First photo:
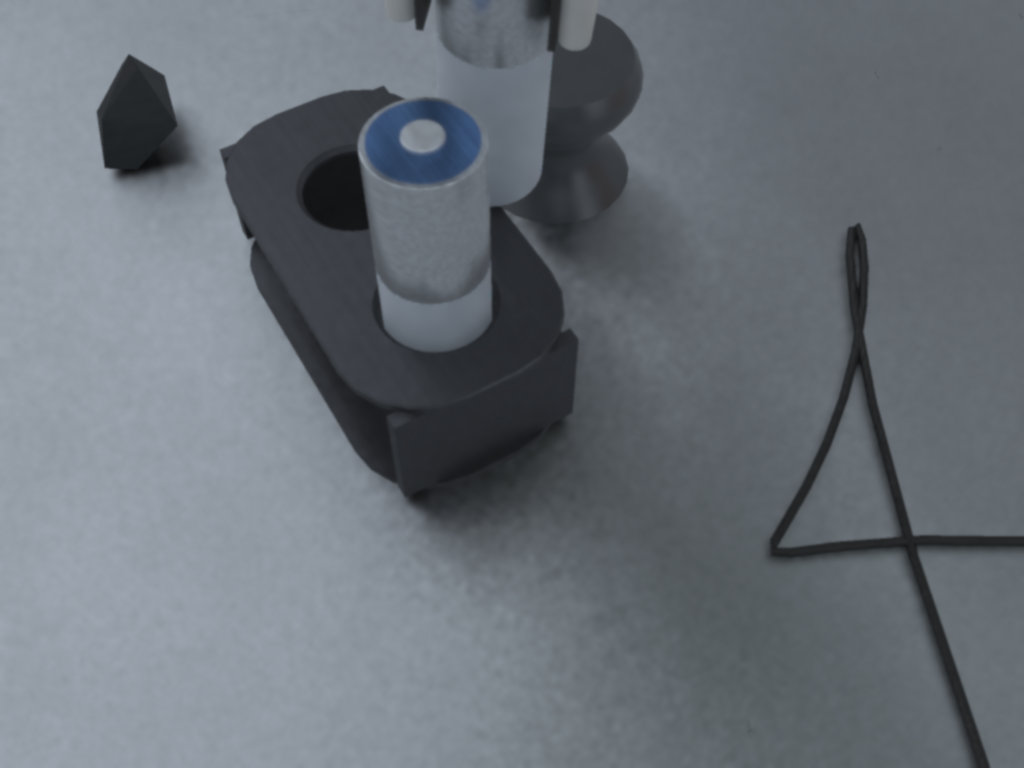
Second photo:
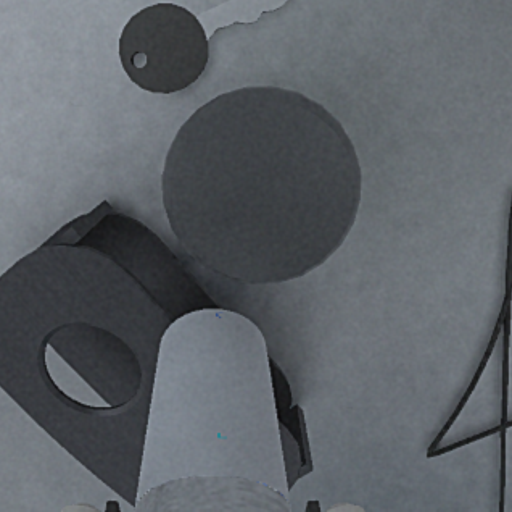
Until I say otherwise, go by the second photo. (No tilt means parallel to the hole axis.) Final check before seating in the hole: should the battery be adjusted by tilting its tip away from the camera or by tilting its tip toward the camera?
It should be adjusted by tilting its tip 6° away from the camera.
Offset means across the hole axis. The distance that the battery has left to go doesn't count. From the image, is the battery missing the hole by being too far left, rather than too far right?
No
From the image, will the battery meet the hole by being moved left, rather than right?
Yes
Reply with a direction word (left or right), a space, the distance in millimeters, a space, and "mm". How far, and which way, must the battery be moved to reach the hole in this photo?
left 23 mm
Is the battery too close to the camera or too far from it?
Too close
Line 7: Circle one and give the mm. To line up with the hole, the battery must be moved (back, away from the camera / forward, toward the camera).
Back, away from the camera, 16 mm
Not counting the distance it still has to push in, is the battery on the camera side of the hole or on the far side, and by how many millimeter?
On the camera side, 16 mm.
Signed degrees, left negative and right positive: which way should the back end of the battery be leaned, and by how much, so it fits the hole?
-5°
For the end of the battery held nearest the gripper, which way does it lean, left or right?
right
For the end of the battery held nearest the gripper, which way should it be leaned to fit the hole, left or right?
left
